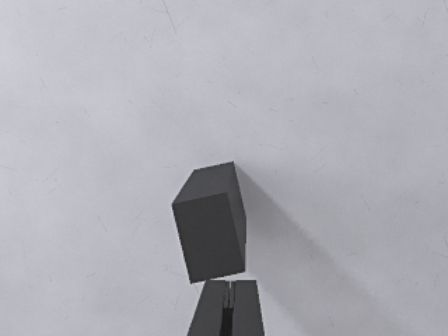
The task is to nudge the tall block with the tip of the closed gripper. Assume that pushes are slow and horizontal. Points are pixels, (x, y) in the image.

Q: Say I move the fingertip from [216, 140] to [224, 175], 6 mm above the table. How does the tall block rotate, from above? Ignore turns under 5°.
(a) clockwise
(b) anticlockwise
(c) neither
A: a
